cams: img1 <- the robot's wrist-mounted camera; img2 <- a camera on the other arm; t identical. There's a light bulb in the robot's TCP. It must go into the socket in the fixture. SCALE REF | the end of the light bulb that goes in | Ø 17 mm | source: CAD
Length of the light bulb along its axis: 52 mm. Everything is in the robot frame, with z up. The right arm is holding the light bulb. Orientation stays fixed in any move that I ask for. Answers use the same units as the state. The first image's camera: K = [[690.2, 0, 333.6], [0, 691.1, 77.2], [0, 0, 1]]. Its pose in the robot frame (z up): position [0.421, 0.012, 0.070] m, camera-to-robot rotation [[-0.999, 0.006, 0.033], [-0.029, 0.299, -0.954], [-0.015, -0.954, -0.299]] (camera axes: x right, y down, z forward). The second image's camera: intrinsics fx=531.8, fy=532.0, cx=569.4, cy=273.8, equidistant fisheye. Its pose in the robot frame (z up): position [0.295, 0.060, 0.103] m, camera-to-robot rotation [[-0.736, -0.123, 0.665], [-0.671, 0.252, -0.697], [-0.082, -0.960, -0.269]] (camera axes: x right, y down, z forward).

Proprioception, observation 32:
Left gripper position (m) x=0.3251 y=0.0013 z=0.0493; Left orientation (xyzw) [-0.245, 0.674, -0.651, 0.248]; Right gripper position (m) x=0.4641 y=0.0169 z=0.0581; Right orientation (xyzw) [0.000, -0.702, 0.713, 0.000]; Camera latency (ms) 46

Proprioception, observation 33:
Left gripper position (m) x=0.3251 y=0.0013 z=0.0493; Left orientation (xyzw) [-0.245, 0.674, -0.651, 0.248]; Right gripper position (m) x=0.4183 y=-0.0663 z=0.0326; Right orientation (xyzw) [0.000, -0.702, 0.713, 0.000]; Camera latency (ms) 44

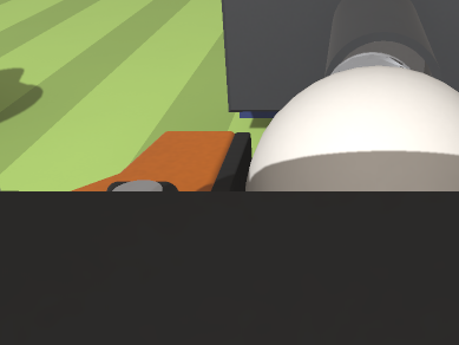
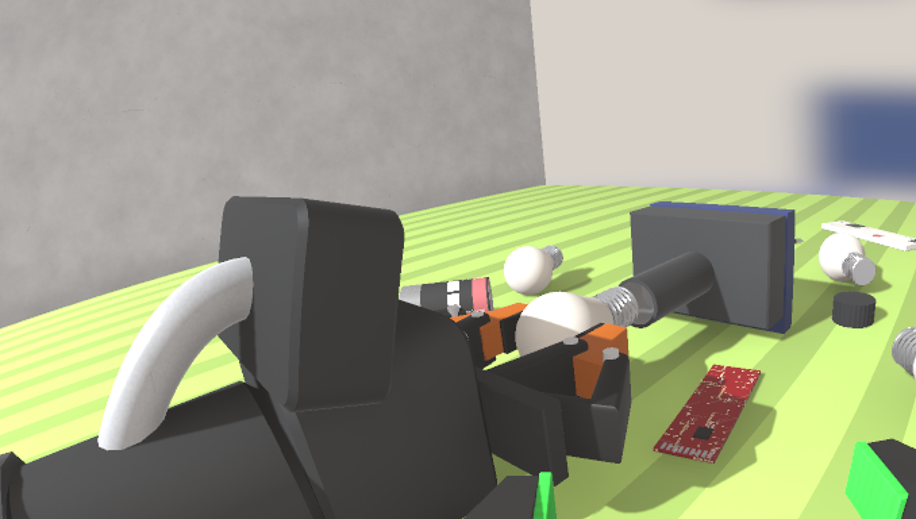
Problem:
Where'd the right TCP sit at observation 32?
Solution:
x=0.4641 y=0.0169 z=0.0581

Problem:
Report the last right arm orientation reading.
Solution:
[0.000, -0.702, 0.713, 0.000]
